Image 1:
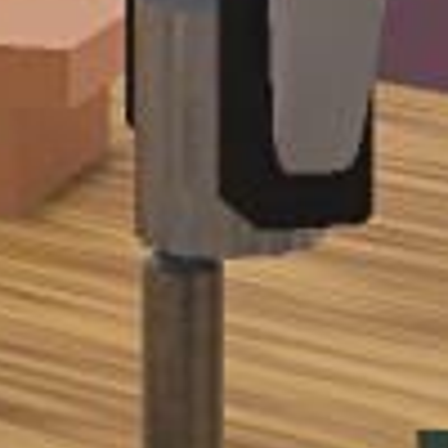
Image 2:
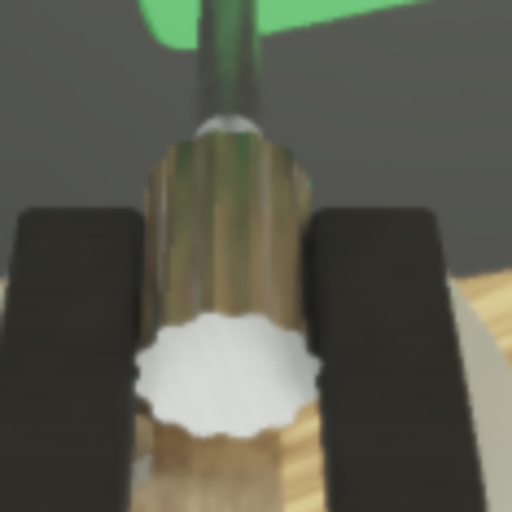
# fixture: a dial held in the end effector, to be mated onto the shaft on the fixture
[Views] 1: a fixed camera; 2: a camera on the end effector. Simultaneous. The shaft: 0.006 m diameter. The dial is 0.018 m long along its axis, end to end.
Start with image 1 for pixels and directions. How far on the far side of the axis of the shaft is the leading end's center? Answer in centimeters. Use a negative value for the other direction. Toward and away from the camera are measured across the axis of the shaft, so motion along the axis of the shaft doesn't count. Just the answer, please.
0.09

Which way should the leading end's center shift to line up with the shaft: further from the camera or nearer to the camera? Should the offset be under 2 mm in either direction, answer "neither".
neither

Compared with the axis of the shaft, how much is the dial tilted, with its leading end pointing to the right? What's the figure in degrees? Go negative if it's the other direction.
0

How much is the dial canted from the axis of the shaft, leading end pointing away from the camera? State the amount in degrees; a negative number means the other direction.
0

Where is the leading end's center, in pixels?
(229, 235)

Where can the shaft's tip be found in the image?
(183, 252)

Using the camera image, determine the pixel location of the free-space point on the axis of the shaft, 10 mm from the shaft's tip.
(183, 119)

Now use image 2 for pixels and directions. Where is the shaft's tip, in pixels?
(228, 149)

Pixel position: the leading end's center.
(227, 189)

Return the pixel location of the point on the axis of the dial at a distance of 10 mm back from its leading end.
(227, 287)

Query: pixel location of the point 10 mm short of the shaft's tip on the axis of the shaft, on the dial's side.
(228, 245)

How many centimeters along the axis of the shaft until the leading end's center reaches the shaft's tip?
0.11 cm

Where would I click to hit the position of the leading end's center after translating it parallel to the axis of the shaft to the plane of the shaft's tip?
(227, 179)

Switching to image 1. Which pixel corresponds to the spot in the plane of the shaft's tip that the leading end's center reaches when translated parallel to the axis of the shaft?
(229, 249)
